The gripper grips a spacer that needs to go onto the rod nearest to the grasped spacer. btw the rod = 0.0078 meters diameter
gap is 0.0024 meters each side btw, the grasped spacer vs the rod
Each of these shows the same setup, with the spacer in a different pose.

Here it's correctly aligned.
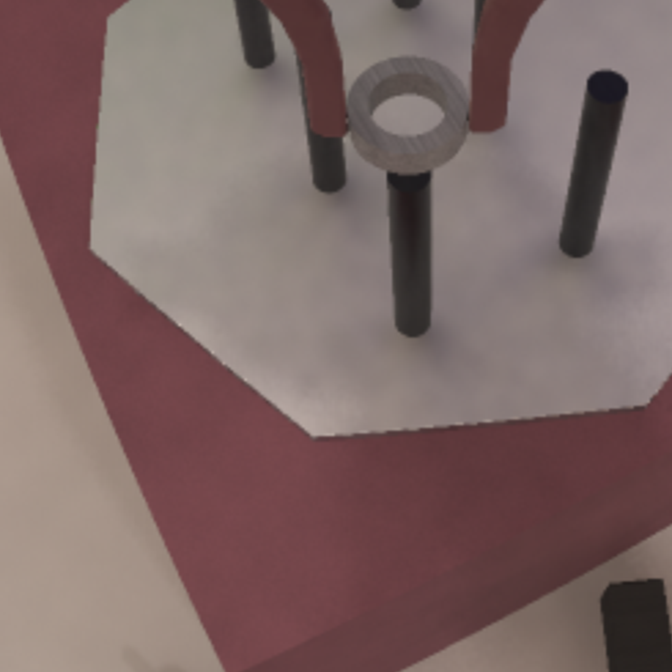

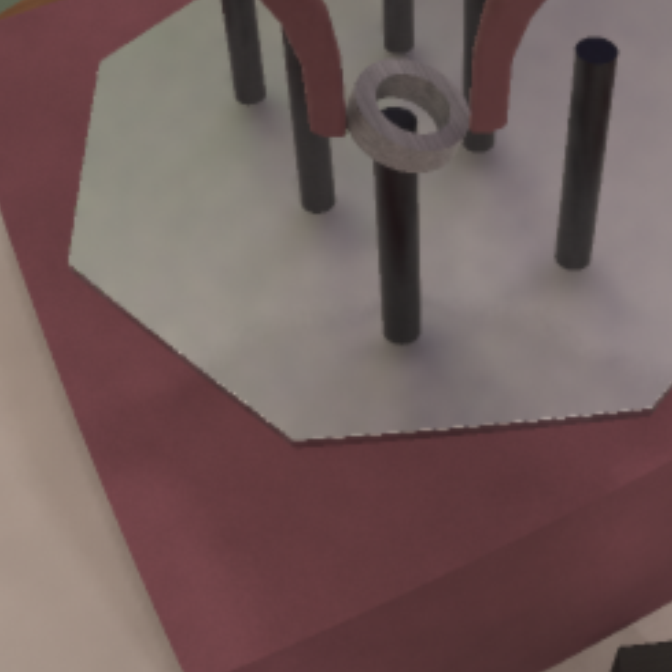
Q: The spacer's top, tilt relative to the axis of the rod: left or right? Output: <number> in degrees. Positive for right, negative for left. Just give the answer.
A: 19
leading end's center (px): (401, 127)
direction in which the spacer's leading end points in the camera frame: [-0.35, 0.63, 0.69]

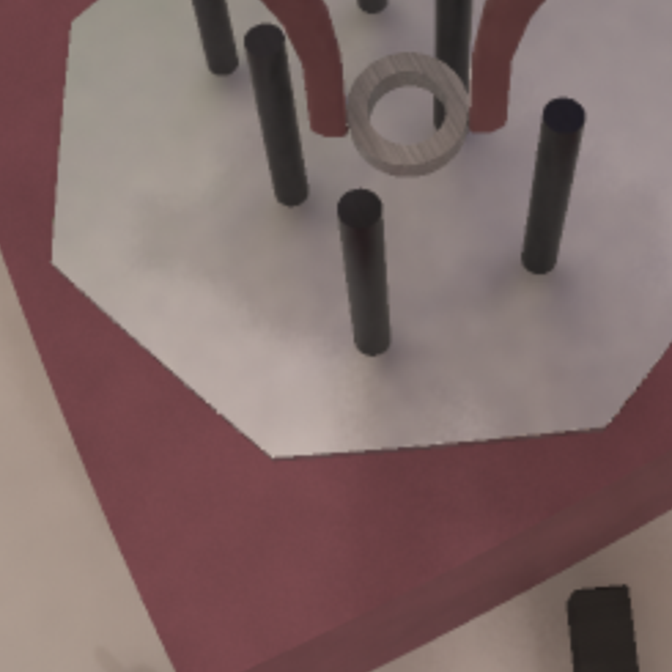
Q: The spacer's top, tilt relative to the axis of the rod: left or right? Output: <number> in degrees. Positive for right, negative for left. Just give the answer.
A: -3
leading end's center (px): (408, 121)
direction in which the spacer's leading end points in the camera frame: [0.01, 0.37, 0.93]

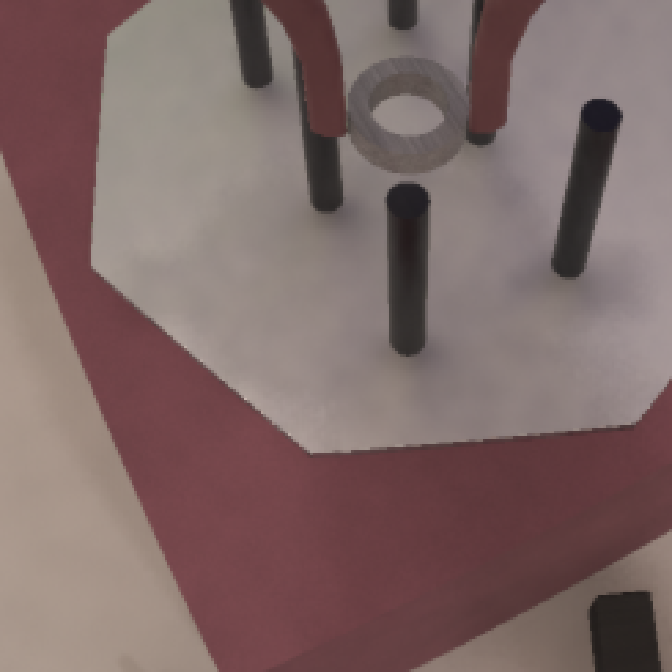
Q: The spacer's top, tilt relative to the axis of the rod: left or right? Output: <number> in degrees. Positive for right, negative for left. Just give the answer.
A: 2
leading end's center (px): (407, 125)
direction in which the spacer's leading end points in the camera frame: [-0.08, 0.58, 0.81]

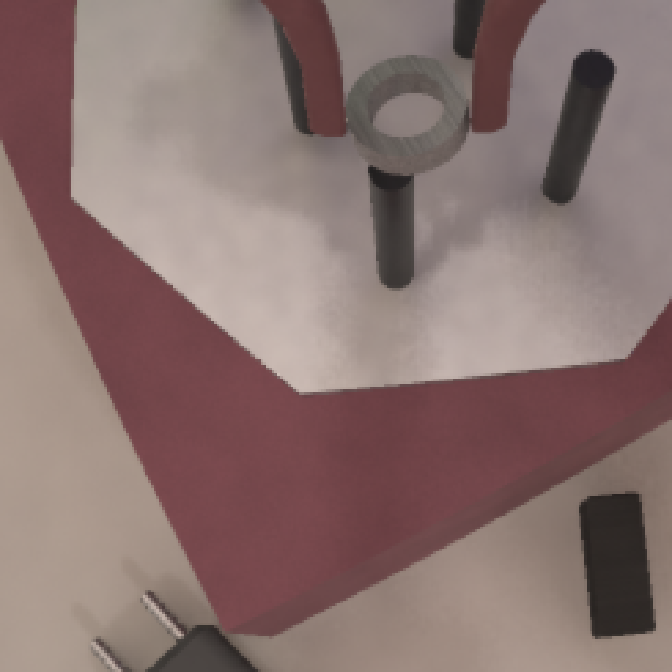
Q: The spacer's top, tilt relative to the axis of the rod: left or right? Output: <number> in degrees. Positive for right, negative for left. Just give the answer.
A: -7
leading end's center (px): (410, 124)
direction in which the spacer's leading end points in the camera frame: [0.10, 0.54, 0.83]
